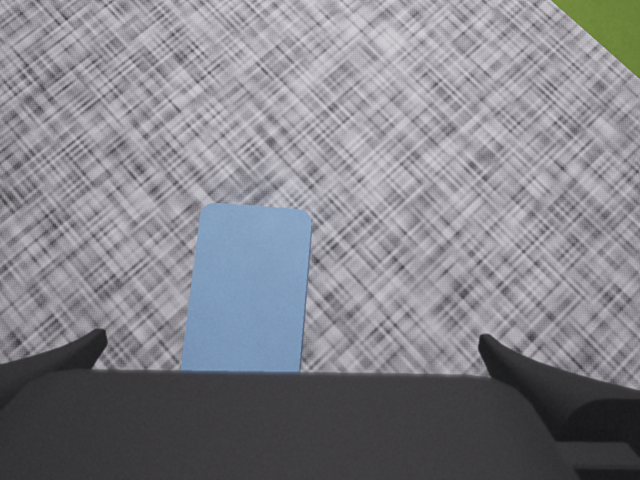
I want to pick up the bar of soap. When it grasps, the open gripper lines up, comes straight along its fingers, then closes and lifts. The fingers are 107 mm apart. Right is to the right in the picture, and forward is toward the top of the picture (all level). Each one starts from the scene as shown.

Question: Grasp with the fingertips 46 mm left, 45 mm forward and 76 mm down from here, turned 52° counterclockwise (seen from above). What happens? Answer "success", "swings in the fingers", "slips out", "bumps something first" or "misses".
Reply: slips out

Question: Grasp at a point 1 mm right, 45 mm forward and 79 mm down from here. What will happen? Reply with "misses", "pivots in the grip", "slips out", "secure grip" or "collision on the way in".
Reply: secure grip

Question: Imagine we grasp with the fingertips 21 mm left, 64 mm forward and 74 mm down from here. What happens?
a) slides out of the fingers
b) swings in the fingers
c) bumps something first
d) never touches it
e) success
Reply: a

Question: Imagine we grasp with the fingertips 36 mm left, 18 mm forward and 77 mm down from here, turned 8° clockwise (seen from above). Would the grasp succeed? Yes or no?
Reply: Yes

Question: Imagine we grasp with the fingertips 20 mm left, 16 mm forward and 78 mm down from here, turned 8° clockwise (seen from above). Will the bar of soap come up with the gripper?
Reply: Yes

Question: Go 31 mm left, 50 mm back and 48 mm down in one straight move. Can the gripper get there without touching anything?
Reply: Yes.

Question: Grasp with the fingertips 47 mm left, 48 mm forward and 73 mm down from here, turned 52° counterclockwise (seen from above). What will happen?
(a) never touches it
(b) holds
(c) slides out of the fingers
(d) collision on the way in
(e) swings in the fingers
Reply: c

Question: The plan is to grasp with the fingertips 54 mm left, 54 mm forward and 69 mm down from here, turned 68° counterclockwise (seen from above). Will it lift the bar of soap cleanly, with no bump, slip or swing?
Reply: No

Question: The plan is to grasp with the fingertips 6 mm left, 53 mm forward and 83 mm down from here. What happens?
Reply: It's held firmly, and lifts cleanly.
